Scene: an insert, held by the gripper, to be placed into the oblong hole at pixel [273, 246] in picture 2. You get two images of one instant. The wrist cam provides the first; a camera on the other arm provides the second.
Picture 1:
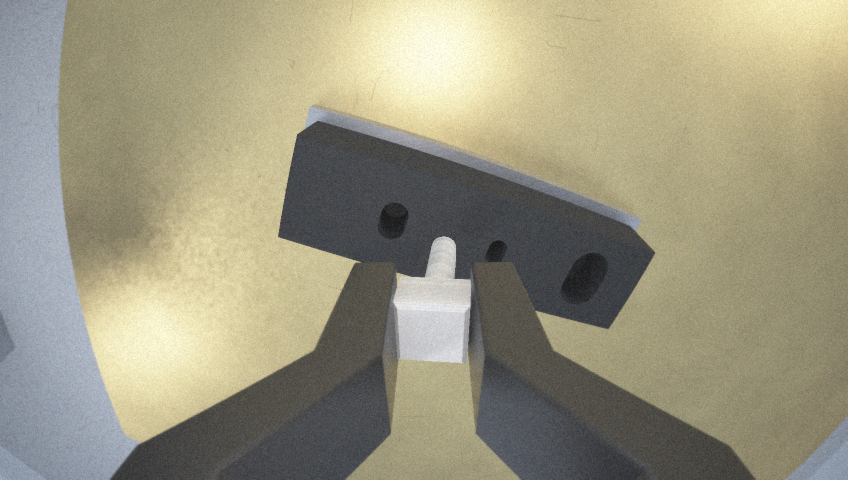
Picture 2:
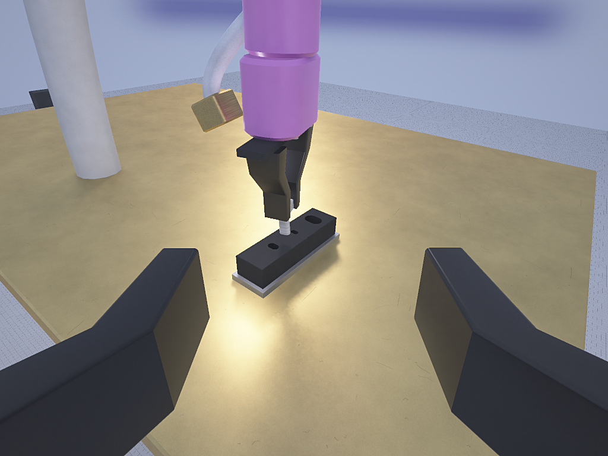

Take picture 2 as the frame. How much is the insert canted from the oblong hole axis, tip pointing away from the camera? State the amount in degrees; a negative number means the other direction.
4.4
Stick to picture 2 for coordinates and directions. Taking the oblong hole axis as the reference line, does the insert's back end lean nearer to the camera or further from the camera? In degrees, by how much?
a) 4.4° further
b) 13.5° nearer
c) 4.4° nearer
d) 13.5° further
c
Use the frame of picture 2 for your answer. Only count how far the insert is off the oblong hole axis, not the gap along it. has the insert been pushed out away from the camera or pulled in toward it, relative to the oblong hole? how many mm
pushed out away from the camera, 10.6 mm
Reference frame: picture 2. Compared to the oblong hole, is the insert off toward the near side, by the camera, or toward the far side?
Toward the far side, 10.6 mm.
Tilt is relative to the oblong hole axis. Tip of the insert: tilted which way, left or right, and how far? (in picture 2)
3.5° to the right
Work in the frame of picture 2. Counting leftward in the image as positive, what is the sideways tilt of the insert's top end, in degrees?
3.5°
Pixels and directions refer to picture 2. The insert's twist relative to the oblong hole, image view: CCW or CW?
CCW
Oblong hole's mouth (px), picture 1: [393, 221]
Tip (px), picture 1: [443, 254]
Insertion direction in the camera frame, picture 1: [0.02, -0.45, 0.89]
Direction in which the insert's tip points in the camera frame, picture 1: [0.11, -0.42, 0.90]
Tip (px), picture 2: [284, 232]
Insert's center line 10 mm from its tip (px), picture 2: [284, 224]
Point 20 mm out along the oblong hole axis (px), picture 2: [272, 228]
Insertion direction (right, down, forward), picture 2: [-0.03, 0.84, 0.55]
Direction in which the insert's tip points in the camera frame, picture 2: [0.03, 0.79, 0.61]
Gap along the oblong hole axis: 8.1 mm
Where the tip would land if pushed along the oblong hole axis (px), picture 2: [284, 239]
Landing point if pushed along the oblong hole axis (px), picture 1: [443, 240]
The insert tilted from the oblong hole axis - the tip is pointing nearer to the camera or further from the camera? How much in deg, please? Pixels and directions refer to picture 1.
Further, 1.0°
